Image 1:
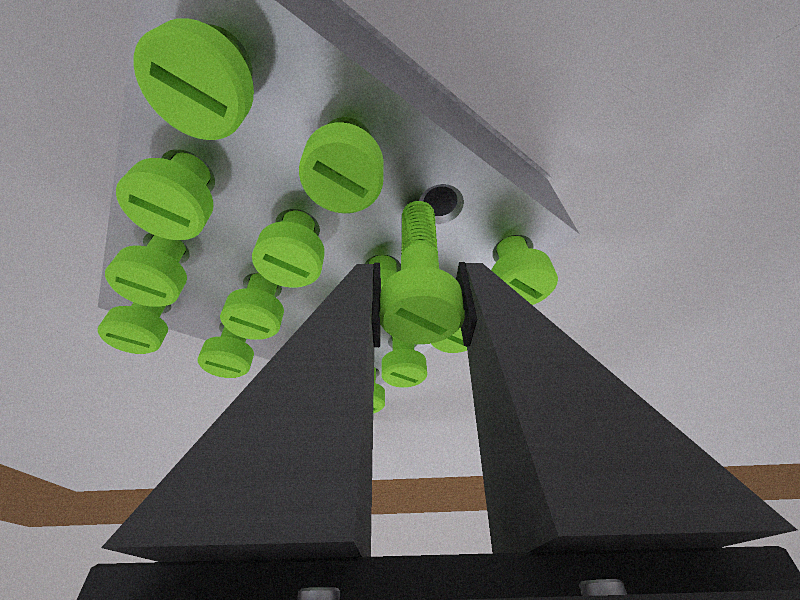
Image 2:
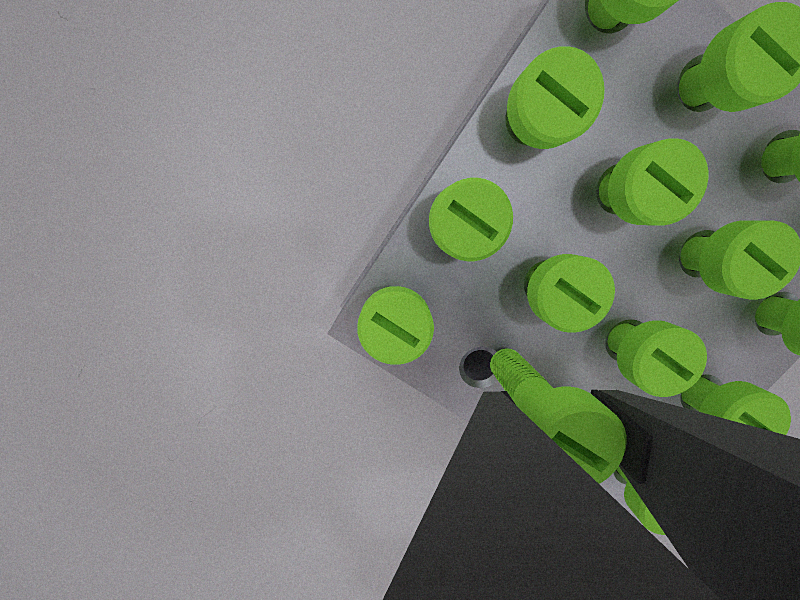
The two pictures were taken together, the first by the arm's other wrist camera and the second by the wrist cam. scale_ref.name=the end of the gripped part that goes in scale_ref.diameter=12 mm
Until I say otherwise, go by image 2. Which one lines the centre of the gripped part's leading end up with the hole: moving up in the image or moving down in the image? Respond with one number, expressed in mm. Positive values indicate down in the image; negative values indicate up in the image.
2.6

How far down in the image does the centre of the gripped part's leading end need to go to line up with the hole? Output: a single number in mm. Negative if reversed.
2.6

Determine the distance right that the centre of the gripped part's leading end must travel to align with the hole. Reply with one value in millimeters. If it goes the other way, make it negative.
-8.1

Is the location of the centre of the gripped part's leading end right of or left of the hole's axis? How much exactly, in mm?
Right, 8.1 mm

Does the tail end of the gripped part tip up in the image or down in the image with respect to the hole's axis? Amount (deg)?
0 degrees

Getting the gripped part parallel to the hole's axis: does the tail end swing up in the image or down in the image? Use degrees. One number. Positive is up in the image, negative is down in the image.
0

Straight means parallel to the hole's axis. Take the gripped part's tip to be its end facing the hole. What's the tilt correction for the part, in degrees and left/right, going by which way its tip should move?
2° right
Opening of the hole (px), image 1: [440, 204]
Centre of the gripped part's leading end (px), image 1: [418, 214]
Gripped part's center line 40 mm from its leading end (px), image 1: [420, 296]
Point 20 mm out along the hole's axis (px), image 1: [447, 240]
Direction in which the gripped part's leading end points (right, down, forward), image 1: [0.02, -0.74, 0.67]
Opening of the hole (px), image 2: [481, 367]
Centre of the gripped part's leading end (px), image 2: [505, 363]
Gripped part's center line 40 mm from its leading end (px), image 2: [560, 427]
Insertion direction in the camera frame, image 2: [-0.01, -0.23, 0.97]
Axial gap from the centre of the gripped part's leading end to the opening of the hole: 2.2 mm
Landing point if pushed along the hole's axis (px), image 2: [503, 360]
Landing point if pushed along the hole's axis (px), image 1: [417, 211]
